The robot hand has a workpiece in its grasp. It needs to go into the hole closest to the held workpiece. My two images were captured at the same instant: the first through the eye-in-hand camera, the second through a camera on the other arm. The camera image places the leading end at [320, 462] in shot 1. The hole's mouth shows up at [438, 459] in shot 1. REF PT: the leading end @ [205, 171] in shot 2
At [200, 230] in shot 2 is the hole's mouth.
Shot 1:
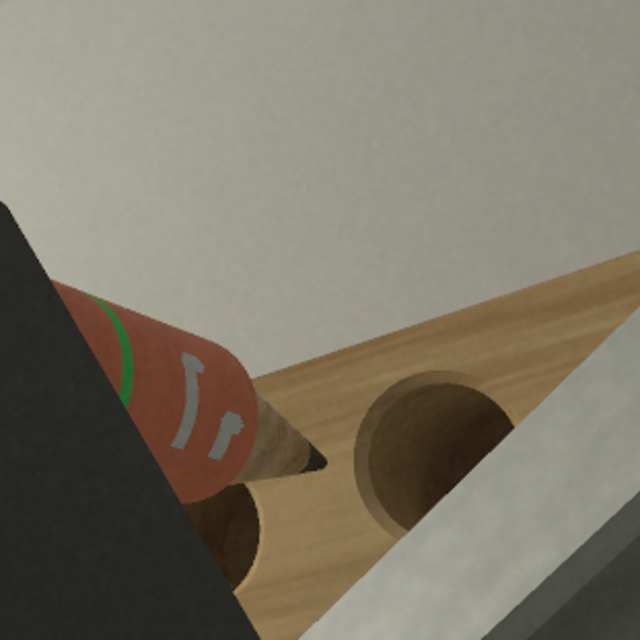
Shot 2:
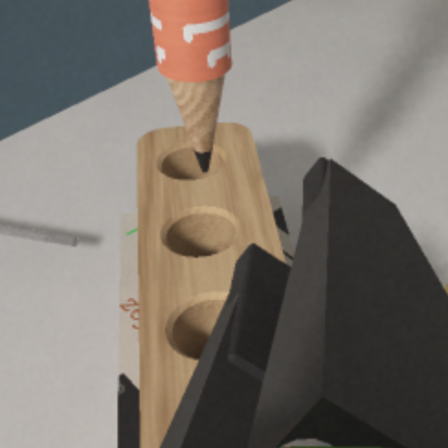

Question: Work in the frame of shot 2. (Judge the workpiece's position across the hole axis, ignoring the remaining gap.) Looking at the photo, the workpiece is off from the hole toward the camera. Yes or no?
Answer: Yes

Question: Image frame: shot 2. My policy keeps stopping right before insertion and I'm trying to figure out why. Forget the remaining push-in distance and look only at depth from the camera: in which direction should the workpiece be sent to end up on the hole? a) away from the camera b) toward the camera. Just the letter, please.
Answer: a
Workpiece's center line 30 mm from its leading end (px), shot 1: [177, 417]
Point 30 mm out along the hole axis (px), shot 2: [190, 136]
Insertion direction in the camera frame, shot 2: [-0.02, 0.81, 0.59]

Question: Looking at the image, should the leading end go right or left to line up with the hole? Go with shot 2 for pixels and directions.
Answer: Left

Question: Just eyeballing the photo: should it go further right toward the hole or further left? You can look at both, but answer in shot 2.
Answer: It should go further left.
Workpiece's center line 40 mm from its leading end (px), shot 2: [190, 17]
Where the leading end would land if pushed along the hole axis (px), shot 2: [212, 240]

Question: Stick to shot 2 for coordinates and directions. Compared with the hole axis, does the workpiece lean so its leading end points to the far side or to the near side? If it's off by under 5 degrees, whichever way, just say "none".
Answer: none
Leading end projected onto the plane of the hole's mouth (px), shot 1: [408, 491]
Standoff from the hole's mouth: 22.5 mm
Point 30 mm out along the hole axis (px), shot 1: [320, 416]
